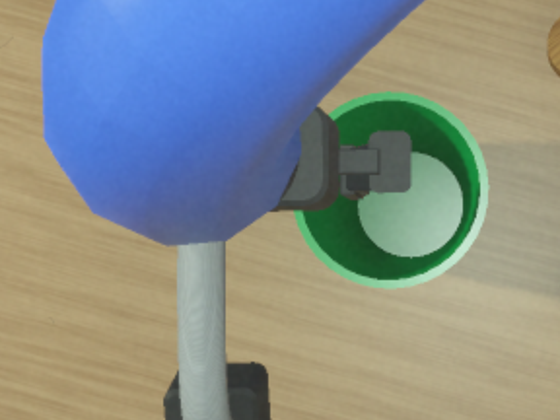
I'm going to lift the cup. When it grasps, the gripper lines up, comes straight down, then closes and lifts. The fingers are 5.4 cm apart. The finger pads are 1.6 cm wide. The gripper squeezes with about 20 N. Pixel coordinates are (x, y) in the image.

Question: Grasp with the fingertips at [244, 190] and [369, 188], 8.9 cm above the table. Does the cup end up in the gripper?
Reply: Yes
